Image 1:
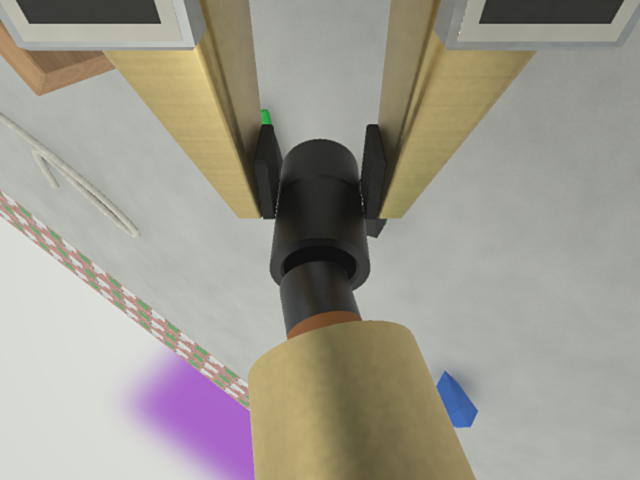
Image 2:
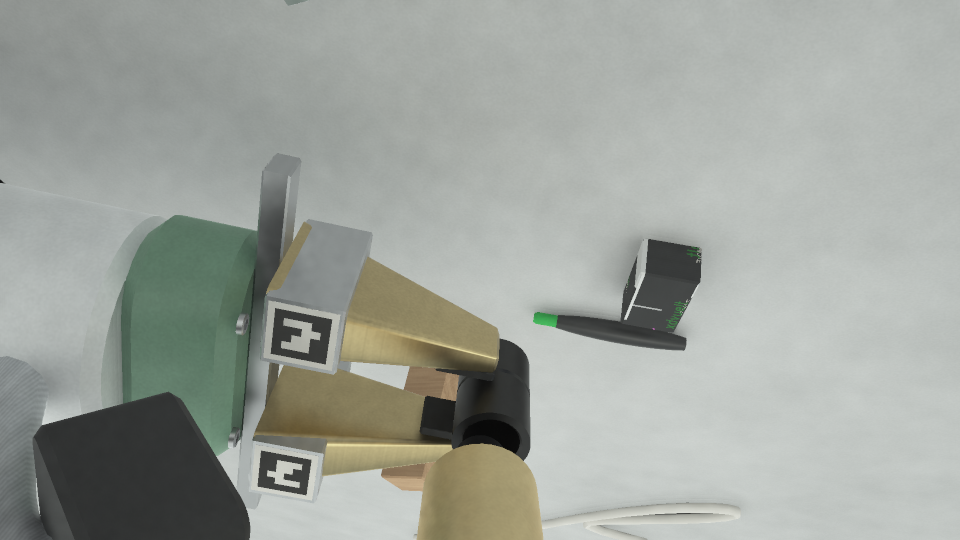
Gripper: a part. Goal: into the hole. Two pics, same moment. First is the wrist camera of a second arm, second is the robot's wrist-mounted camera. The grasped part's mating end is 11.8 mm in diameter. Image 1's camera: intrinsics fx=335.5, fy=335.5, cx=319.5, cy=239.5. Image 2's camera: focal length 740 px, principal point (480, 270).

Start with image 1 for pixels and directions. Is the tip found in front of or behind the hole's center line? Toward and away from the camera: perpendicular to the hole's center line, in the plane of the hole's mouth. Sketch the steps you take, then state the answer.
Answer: Image 1: tip at (313, 281), hole at (319, 271)
Image 2: tip at (479, 456), hole at (490, 443)
Let g be the gap along the axis, d the offset away from image 1's camera, and s the offset to the right in image 1
s ≈ -1.2 mm
In image 1 it looks 1.8 mm out along the axis: 0.8 g + 0.59 d + 0.01 s = 1.8
In image 2 it looks -2.4 mm across the axis (right is positive): 0.98 d + 0.2 s = -2.4
Solving: g = 3.9 mm, d = -2.2 mm
Answer: In front
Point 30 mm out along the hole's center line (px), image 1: (319, 466)
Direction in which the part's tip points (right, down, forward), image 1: [-0.21, -0.73, 0.65]
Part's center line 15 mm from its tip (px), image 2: (479, 495)
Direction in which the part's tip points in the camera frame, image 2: [0.00, -0.30, 0.95]
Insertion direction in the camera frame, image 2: [0.05, -0.49, 0.87]
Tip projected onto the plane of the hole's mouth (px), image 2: (480, 445)
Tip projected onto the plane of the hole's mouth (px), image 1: (313, 264)
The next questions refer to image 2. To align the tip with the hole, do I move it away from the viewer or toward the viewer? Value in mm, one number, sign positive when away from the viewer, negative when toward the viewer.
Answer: -0.8
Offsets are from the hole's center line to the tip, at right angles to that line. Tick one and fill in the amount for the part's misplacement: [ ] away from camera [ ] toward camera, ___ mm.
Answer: Away from camera, 0.8 mm
